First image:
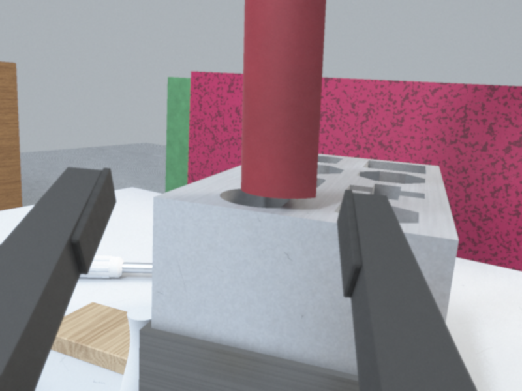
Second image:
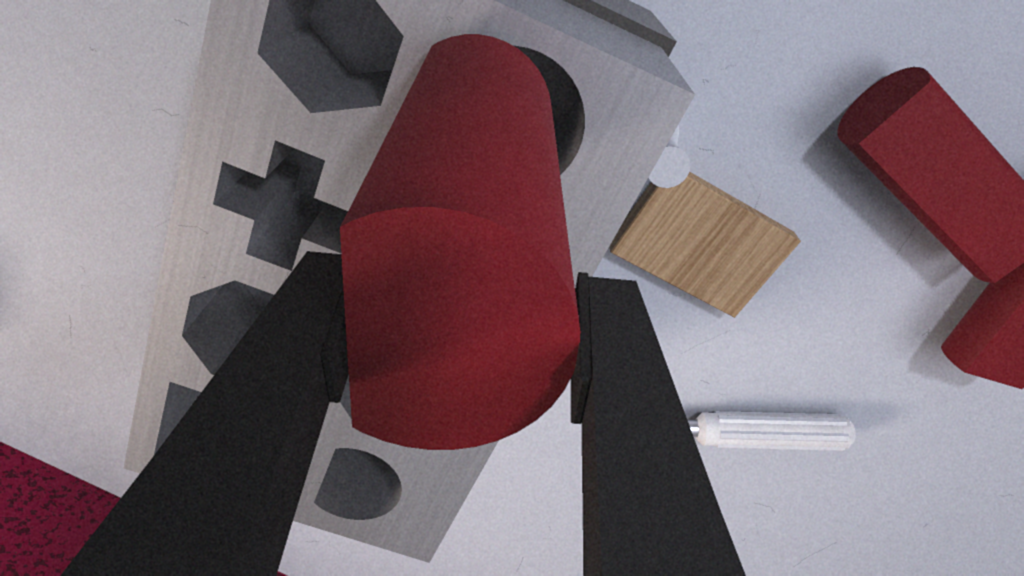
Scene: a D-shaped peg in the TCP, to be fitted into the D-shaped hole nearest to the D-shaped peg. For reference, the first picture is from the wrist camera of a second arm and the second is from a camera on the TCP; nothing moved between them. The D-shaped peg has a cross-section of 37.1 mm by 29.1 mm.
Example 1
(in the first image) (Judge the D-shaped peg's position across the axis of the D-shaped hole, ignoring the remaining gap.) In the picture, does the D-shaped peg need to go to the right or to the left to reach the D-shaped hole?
It needs to go to the left.
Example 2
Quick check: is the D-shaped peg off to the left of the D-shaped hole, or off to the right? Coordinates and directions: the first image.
It's off to the right.
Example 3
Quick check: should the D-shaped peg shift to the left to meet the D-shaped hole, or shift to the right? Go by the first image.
It should shift to the left.
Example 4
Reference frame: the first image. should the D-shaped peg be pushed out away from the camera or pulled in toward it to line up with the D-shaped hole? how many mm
pushed out away from the camera, 2.3 mm
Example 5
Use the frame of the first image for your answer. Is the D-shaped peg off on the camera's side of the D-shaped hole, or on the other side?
the camera's side
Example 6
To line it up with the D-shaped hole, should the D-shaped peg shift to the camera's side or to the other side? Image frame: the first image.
the other side
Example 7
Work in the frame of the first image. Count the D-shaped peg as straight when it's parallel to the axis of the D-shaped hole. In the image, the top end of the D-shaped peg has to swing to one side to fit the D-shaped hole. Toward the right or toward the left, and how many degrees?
Toward the right, 2°
